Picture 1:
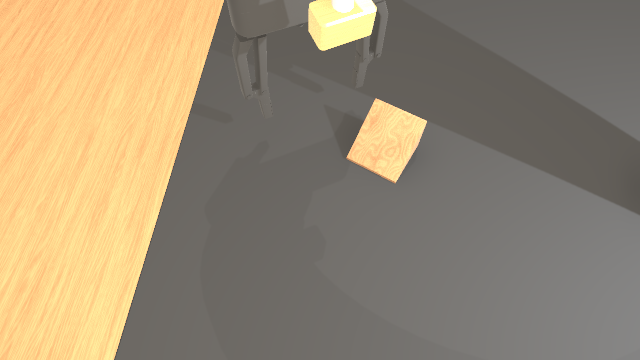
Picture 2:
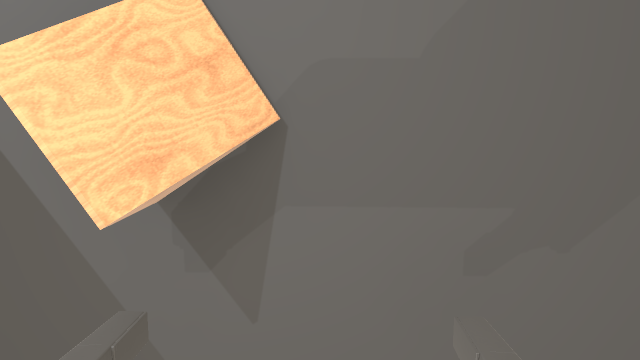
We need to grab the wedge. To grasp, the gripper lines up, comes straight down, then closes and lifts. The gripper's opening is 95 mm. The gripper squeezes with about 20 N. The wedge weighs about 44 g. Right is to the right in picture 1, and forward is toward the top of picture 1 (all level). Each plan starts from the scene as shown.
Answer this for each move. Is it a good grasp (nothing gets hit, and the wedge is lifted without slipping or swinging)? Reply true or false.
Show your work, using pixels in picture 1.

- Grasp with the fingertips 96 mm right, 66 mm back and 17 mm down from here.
Open fingertips: (366, 176) and (446, 144)
Their height above the table: 15 mm
Way in: clear.
The fingers overlap it by 9 mm from their tips.
They meet a corner or a slope.
That's too steep for friction to hold.
Answer: false

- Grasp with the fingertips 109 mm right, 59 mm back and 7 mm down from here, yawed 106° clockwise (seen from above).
Open fingertips: (409, 112) and (436, 189)
Their height above the table: 25 mm
Way in: clear.
The fingers overlap it by 16 mm from their tips.
They meet a corner or a slope.
That's too steep for friction to hold.
Answer: false
